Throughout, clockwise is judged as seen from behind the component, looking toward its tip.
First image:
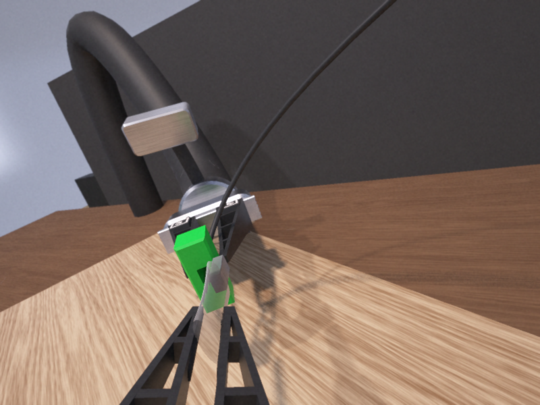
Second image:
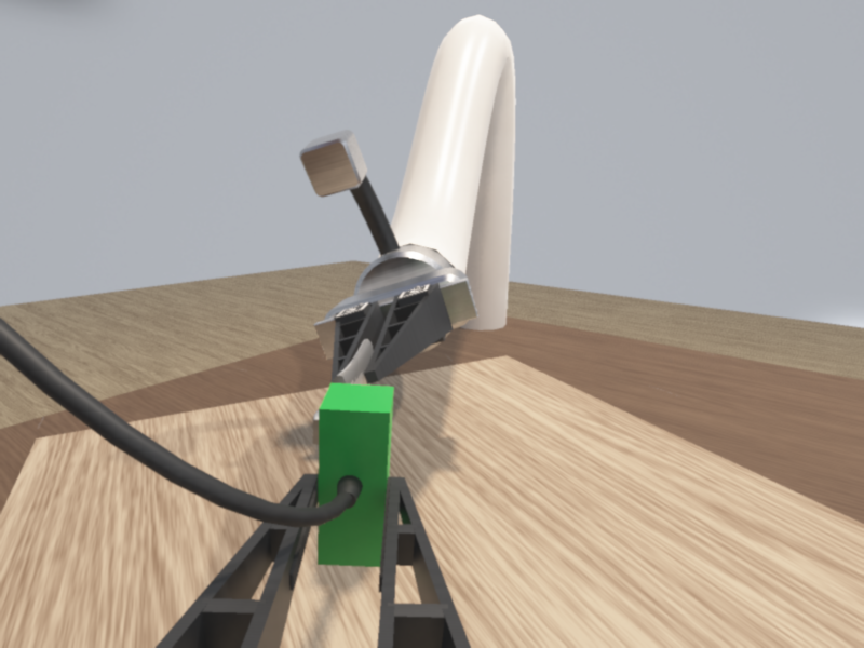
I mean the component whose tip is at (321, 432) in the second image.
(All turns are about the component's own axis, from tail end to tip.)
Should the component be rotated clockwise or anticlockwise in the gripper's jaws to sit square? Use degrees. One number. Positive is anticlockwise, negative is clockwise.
-23

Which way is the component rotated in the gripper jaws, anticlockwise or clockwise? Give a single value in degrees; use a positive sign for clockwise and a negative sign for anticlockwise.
-23

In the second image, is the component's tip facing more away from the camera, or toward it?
Toward
